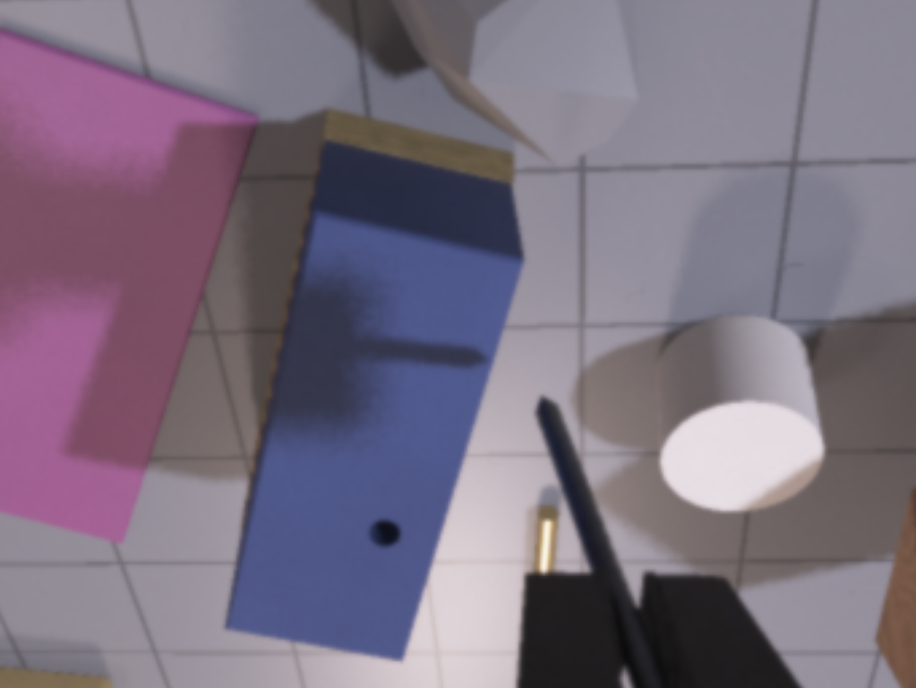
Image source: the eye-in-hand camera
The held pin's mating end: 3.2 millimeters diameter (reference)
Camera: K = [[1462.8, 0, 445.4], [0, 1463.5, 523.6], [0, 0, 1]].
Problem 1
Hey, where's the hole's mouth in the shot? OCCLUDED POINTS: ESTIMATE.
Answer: (384, 533)
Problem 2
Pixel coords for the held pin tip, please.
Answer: (541, 396)
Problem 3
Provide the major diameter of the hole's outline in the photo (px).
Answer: 32 px
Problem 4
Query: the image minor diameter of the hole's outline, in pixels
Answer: 27 px
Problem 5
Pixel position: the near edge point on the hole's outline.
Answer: (383, 519)
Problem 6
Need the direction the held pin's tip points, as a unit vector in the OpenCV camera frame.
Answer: [-0.09, -0.48, 0.87]
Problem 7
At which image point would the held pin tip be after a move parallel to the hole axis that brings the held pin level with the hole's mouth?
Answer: (535, 357)
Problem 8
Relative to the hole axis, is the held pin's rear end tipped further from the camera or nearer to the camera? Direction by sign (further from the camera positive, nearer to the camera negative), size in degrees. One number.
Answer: -4
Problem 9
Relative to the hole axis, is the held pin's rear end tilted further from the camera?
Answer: no
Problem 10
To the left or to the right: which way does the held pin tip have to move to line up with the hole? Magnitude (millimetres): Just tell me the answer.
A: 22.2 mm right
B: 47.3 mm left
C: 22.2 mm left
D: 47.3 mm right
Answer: C
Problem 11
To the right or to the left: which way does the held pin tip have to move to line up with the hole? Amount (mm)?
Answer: left, 22.2 mm
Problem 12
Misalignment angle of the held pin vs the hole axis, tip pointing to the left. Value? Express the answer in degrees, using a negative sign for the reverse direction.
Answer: 4
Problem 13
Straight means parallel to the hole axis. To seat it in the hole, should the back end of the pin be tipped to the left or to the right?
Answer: left
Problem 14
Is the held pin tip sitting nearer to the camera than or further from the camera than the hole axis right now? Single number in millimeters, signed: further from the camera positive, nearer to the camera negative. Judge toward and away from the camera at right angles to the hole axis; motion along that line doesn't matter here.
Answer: -26.8
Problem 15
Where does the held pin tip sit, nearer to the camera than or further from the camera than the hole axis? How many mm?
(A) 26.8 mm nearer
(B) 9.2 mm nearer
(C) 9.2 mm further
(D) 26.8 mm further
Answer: A
